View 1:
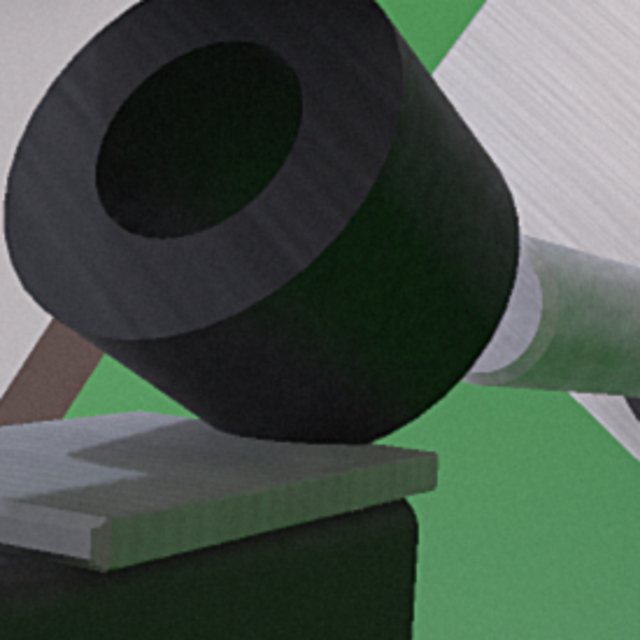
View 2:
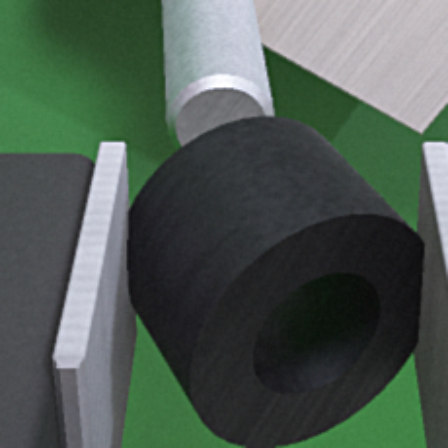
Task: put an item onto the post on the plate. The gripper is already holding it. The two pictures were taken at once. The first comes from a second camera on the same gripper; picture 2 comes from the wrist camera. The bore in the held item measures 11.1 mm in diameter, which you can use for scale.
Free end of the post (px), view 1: (481, 305)
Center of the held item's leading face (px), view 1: (344, 281)
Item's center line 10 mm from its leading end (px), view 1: (248, 187)
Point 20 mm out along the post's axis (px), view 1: (296, 272)
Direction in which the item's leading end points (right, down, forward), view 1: [0.29, 0.44, 0.85]
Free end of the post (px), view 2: (221, 126)
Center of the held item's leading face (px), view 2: (232, 224)
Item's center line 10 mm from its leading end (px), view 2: (289, 297)
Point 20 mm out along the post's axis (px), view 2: (236, 263)
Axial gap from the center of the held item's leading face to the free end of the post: 15 mm
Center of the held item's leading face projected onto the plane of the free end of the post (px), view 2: (221, 123)
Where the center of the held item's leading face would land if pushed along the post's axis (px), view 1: (478, 304)
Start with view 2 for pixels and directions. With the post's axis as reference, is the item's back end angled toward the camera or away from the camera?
Away
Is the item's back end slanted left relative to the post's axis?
No
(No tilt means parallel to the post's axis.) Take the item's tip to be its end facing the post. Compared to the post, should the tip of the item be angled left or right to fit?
Right.
